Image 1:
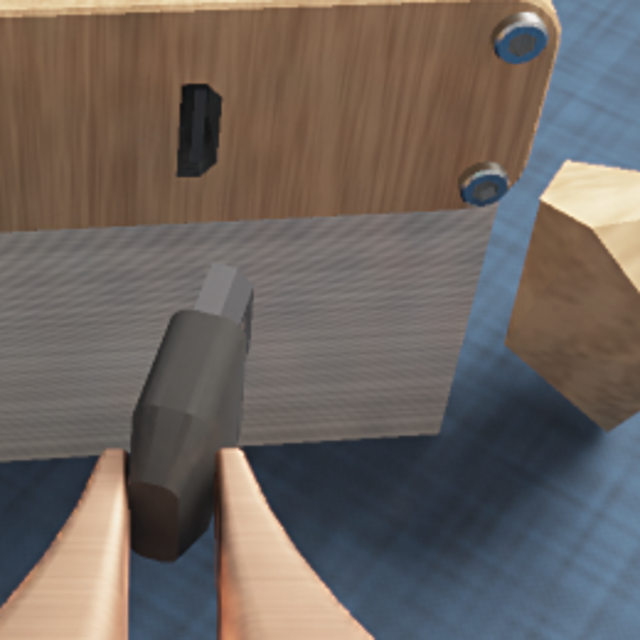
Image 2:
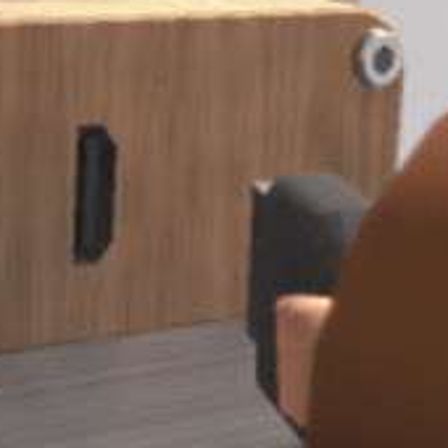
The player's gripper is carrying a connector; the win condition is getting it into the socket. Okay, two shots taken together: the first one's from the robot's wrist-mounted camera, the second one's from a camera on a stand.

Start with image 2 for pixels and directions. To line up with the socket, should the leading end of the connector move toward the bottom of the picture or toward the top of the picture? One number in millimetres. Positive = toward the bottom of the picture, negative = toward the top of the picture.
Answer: 0.0

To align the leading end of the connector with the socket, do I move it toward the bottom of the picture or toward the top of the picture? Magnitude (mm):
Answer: 0.0 mm

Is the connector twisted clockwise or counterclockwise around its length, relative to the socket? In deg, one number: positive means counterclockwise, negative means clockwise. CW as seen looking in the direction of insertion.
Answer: 2

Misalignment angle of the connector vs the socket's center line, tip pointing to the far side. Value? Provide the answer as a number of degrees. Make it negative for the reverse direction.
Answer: 21

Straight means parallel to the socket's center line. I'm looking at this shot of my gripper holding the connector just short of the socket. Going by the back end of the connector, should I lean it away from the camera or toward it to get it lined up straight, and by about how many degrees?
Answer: Away from the camera, 21°

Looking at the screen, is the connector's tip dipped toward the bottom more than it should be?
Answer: No

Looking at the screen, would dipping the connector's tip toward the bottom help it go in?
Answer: Yes
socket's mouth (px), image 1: (199, 131)
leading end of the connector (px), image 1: (231, 310)
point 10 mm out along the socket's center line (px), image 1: (209, 190)
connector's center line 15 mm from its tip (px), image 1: (191, 419)
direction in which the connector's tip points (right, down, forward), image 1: [0.29, -0.72, 0.63]
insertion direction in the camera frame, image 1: [-0.11, -0.74, 0.66]
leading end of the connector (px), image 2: (272, 257)
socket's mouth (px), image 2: (95, 195)
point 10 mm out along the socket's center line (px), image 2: (153, 215)
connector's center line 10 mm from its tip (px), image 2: (304, 289)
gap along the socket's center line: 28.3 mm
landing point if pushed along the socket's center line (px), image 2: (95, 194)
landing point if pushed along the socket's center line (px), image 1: (199, 131)

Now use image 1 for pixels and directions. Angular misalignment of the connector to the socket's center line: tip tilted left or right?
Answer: right

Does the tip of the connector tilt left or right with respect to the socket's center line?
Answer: right
